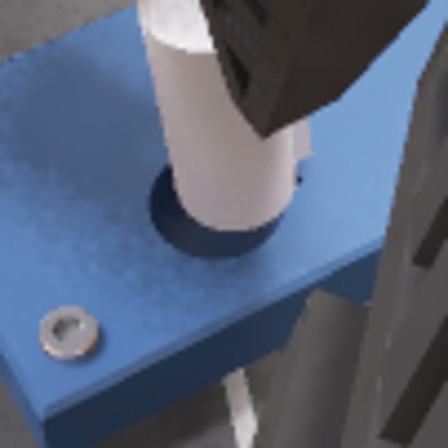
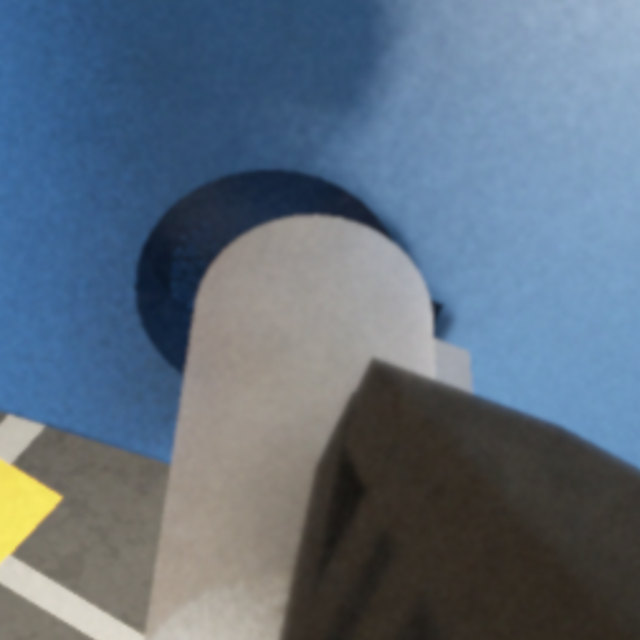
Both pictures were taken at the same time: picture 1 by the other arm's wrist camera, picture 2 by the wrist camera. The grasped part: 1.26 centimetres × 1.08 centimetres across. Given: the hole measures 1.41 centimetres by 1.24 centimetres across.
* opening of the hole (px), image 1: (216, 201)
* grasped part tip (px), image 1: (236, 179)
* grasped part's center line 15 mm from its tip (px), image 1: (220, 82)
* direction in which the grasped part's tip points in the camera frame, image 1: [0.06, 0.57, 0.82]
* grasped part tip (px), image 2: (312, 323)
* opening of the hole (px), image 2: (268, 289)
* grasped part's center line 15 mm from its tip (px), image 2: (303, 509)
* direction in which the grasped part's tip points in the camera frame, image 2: [0.07, -0.56, 0.82]
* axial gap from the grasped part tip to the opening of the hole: 1.9 mm
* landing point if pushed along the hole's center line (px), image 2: (311, 302)
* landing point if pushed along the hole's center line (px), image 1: (236, 191)
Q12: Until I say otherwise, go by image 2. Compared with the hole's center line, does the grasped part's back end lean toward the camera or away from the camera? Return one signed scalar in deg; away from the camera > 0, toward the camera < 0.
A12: -2
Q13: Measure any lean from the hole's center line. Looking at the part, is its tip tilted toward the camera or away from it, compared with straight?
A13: away
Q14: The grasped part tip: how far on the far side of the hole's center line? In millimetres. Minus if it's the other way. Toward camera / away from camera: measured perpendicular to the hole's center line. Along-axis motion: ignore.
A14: 0.8
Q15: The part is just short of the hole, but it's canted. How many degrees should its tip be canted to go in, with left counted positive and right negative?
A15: +3°
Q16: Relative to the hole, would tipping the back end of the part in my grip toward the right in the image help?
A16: Yes
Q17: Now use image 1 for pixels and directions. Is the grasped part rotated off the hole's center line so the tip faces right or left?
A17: right
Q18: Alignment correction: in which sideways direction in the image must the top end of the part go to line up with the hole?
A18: Right
